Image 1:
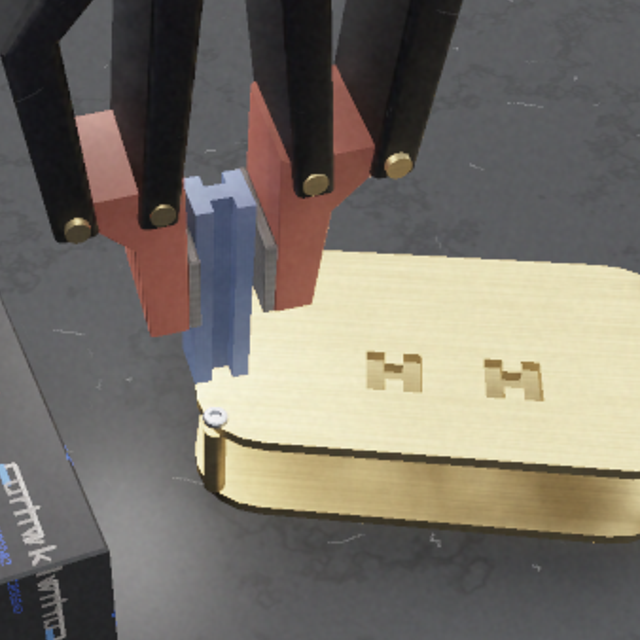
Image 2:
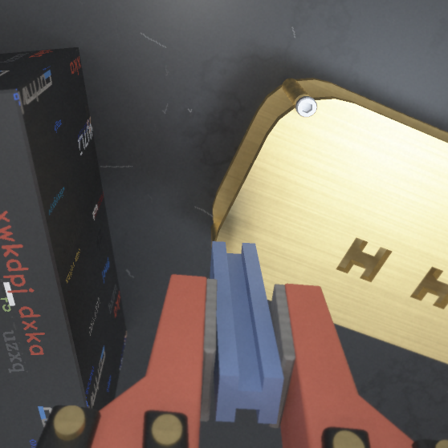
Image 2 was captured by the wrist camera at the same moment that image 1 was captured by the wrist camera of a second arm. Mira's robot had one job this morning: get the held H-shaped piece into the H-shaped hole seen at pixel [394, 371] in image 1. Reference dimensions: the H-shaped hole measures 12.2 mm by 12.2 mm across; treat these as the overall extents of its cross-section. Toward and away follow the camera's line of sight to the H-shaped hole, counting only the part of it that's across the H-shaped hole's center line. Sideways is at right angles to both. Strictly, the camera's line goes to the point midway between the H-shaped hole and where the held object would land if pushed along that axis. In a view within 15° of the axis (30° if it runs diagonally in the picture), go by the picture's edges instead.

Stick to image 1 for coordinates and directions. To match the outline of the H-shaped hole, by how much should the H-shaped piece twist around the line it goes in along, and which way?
Clockwise, 20°.
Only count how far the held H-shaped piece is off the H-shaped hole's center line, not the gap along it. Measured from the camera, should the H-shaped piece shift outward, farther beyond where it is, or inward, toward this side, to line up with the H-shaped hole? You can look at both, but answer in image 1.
Outward
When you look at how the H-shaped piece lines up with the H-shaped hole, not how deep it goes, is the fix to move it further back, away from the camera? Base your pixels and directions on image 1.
Yes
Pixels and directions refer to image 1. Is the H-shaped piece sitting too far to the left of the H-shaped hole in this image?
Yes
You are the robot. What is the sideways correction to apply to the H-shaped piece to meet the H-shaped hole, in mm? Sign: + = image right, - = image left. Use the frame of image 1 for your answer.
+39 mm
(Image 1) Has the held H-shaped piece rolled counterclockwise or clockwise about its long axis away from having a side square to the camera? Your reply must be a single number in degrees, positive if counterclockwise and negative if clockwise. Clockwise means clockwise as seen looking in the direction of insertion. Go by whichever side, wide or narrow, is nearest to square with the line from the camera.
15
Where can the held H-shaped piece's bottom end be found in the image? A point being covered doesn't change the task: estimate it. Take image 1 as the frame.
(215, 361)
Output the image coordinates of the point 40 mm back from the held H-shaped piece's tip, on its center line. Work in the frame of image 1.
(217, 211)
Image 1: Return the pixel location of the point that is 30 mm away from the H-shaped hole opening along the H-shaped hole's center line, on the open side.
(412, 267)
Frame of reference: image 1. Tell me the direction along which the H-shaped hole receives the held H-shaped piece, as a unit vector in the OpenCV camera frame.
[0.06, 0.66, 0.75]
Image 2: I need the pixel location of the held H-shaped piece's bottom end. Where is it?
(232, 260)
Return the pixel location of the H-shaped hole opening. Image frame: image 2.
(363, 260)
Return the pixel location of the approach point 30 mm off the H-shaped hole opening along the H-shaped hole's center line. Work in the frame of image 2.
(405, 334)
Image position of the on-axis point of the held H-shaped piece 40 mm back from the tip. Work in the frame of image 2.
(246, 379)
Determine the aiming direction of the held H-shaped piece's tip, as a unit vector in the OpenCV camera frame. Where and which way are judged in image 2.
[0.02, -0.36, 0.93]
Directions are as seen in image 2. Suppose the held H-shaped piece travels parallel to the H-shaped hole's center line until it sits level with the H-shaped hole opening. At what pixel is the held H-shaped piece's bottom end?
(230, 242)
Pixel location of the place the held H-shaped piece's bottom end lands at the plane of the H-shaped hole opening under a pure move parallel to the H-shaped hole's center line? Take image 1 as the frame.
(214, 390)
